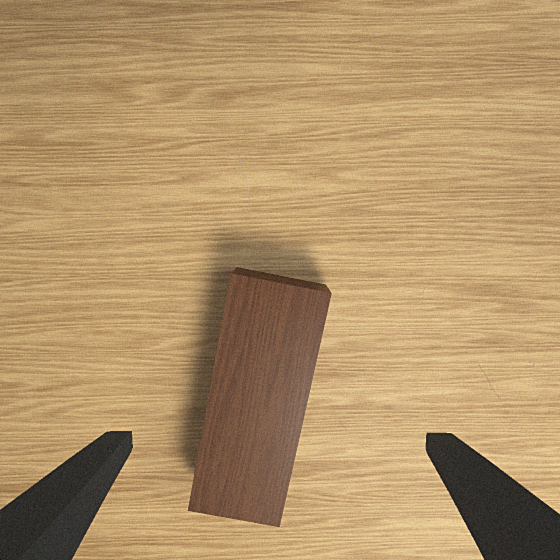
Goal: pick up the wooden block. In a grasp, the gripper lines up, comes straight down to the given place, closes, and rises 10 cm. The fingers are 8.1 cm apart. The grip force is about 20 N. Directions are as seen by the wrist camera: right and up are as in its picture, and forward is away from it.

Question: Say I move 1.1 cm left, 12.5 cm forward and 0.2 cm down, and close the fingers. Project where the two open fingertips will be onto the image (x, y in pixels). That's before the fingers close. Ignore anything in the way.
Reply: (191, 358) and (329, 359)

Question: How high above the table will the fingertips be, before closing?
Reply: 1.7 cm

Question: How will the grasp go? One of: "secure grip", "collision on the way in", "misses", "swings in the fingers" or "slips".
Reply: secure grip
